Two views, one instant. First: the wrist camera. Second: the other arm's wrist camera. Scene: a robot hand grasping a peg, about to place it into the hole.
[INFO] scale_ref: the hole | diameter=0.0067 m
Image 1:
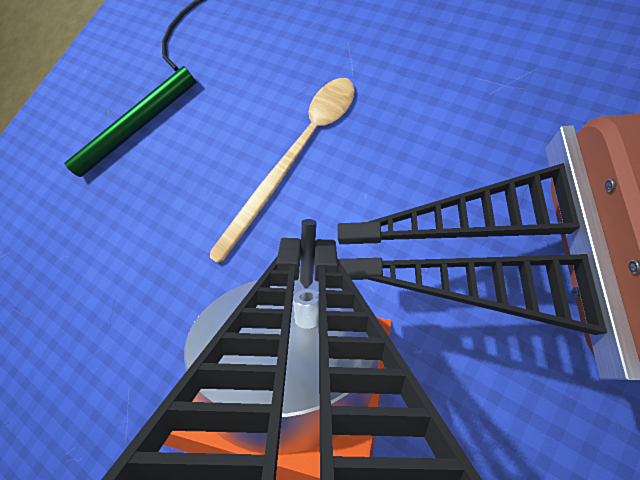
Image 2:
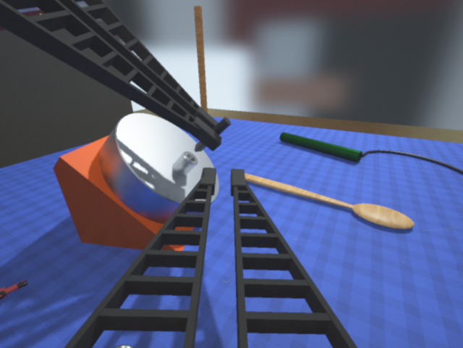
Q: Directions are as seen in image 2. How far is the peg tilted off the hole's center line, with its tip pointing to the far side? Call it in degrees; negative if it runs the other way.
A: 3

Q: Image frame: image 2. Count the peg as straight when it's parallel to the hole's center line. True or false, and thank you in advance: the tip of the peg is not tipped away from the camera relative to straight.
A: False

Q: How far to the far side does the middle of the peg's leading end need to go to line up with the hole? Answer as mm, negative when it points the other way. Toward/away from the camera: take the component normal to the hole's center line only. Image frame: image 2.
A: 0.4
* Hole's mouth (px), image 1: [306, 296]
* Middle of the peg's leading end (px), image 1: [306, 287]
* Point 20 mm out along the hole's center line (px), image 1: [305, 259]
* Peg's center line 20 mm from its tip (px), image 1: [307, 247]
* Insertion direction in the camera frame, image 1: [0.02, 0.87, 0.50]
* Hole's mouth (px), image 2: [191, 157]
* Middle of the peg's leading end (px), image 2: [195, 150]
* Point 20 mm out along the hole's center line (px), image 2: [209, 138]
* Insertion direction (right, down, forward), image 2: [-0.68, 0.60, 0.42]
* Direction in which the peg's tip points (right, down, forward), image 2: [-0.70, 0.54, 0.46]
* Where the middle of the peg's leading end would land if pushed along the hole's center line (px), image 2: [189, 156]
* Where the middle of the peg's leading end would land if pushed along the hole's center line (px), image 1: [306, 298]

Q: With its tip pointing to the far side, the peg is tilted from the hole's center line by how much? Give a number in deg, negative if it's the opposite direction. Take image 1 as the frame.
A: -1
